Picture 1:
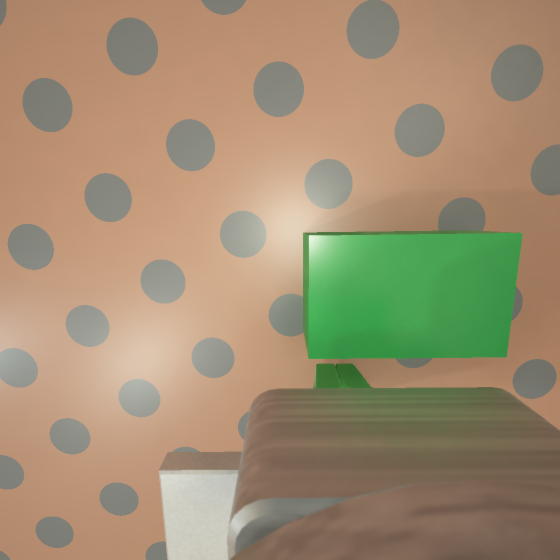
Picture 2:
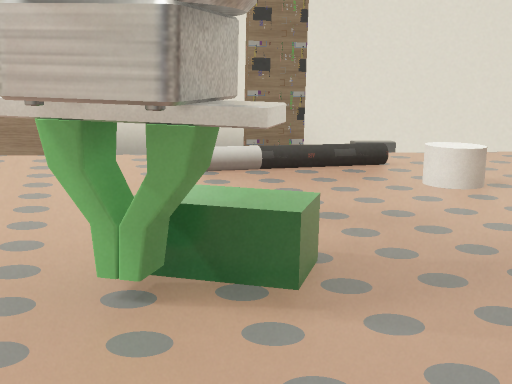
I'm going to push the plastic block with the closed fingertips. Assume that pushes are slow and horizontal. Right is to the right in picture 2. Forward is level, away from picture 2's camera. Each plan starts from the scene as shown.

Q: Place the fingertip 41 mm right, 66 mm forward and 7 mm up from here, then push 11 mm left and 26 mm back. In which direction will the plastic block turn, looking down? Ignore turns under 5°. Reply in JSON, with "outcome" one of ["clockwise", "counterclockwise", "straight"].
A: {"outcome": "straight"}

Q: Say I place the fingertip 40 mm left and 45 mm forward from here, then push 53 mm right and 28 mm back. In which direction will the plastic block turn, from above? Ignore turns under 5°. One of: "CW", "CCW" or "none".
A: CCW

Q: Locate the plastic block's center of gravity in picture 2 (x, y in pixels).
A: [226, 231]

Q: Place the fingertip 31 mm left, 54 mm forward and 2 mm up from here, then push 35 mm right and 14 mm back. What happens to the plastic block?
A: It slides along with almost no turn.

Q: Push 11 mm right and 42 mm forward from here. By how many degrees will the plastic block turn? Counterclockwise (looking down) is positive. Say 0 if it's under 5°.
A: -42

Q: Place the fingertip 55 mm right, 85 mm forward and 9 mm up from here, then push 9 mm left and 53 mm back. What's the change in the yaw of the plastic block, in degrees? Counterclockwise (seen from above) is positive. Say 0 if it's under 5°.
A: -29

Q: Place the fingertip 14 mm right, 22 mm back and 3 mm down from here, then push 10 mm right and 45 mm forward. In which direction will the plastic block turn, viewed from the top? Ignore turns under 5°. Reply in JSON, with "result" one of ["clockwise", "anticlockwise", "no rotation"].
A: {"result": "no rotation"}

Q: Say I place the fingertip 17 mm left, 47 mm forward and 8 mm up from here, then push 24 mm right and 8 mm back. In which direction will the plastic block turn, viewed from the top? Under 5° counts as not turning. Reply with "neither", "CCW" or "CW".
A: neither

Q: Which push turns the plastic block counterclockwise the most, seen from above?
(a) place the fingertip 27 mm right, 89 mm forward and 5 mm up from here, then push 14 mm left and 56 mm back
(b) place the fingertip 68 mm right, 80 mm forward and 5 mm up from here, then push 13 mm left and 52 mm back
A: (a)

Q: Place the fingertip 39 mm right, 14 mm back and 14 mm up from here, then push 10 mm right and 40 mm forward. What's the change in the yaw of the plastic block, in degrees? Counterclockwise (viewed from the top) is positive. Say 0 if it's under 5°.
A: 36

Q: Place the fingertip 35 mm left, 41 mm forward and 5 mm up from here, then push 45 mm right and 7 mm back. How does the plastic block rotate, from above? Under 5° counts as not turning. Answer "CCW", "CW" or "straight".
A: straight

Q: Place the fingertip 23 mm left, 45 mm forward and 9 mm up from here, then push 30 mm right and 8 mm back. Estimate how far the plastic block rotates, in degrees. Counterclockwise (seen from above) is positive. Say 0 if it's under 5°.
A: 0

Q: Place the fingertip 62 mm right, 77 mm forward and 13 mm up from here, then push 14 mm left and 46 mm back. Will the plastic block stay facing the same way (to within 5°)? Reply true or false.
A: false

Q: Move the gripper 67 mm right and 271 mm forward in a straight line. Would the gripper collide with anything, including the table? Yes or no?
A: Yes
